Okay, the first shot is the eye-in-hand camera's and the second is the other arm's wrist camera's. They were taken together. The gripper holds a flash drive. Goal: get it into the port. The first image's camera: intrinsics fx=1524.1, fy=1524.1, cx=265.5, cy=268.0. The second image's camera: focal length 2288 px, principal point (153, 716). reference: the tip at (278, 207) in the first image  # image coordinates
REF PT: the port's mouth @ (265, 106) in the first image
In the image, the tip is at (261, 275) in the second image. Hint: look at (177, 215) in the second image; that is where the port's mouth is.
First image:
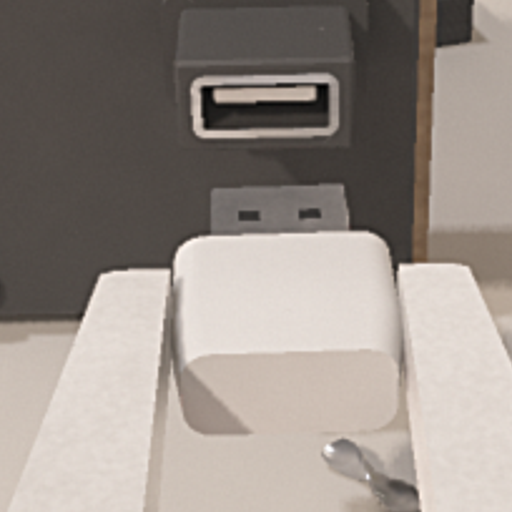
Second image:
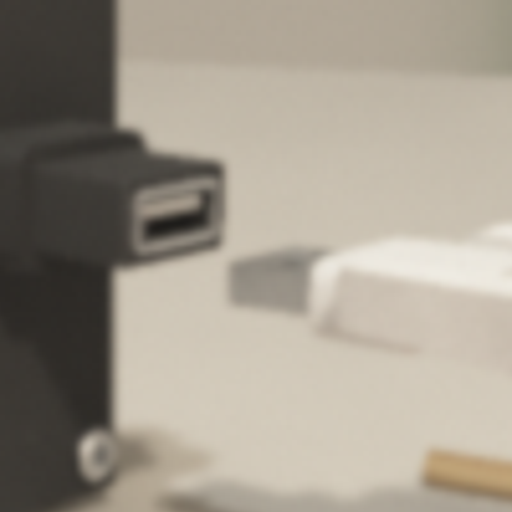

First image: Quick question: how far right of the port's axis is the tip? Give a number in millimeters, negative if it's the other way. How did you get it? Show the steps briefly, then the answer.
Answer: Tip at (278, 207), port at (265, 106)
Gap along the axis ≈ 10.7 mm
Pushed straight in, it lands at (277, 152)
Its miss has a component of 11.3 px right
Scale that way ≈ 10.39 px/mm
Offset = 11.3 / 10.39 = 1.1 mm
So: 1.1
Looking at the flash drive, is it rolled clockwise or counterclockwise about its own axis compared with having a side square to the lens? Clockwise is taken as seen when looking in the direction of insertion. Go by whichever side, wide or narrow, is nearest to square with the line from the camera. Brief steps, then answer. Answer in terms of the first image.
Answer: Across its tip, its midline runs from (212, 209) to (343, 205)
Square to the camera, that would run from (212, 211) to (343, 203)
So it's rolled about 2° clockwise
So: Clockwise
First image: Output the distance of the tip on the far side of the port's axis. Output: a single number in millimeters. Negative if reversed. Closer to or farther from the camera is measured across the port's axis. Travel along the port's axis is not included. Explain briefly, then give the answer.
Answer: The first image: tip at (278, 207), port at (265, 106)
The second image: tip at (261, 275), port at (177, 215)
Let g be the gap along the axis, d the offset away from the first image's camera, and s the offset to the right in the first image
s ≈ 1.1 mm
In the first image it looks 9.1 mm out along the axis: 0.44 g + 0.9 d - 0.01 s = 9.1
In the second image it looks 9.7 mm out along the axis: 0.78 g + 0.13 d + 0.61 s = 9.7
Solving: g = 10.8 mm, d = 4.9 mm
So: 4.9
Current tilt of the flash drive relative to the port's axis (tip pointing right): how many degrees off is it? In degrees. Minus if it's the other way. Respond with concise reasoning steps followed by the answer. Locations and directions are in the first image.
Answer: Tip at (278, 207)
20 mm back along its center line: (285, 324)
If it were straight, that would be at (280, 330)
The difference has a component of 5.4 px right
At about 12.51 px/mm, that's 5.4 / 12.51 = 0.4 mm
Its back end leans asin(0.4 / 20) = 1° that way, so its tip points left
So: -1
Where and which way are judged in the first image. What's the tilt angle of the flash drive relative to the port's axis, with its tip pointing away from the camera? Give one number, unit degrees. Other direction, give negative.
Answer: 2
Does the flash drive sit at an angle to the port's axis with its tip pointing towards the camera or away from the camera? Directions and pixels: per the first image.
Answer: Away
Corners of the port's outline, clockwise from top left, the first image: (199, 84), (330, 81), (330, 127), (202, 130)
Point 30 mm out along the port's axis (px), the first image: (265, 273)
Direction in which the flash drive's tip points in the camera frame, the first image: [-0.02, -0.50, 0.86]
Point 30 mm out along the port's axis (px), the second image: (412, 253)
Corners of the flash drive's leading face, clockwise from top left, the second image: (226, 261), (294, 245), (294, 287), (226, 305)
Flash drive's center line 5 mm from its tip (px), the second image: (300, 280)
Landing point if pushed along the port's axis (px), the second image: (182, 260)
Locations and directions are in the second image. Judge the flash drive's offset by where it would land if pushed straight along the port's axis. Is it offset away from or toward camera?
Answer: Away
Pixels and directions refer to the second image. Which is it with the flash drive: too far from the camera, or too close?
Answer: Too far from the camera, 2.2 mm.
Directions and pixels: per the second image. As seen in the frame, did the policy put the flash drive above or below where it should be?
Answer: Below
